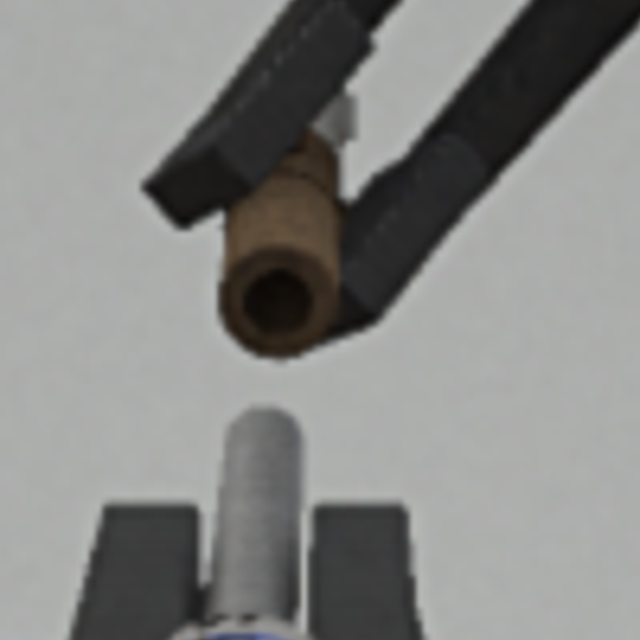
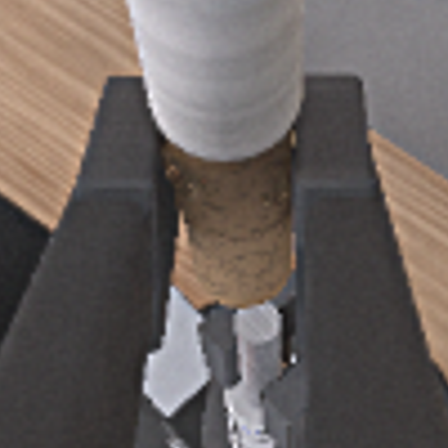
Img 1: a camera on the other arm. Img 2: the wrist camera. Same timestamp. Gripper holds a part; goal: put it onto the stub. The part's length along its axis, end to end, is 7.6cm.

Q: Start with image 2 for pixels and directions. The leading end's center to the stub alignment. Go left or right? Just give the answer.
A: Right

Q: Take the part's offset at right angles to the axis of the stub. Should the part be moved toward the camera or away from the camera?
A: away from the camera

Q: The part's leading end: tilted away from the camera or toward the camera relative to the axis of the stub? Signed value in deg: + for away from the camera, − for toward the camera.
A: 0
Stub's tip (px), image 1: (264, 442)
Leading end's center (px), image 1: (277, 303)
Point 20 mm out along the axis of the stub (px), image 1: (272, 350)
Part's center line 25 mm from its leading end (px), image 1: (283, 221)
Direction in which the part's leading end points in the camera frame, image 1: [0.01, 0.46, -0.89]
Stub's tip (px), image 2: (257, 321)
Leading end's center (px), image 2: (243, 261)
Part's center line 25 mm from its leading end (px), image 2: (234, 170)
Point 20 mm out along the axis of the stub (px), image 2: (254, 270)
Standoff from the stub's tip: 27.0 mm
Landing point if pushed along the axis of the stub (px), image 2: (249, 332)
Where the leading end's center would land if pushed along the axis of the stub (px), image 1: (268, 420)
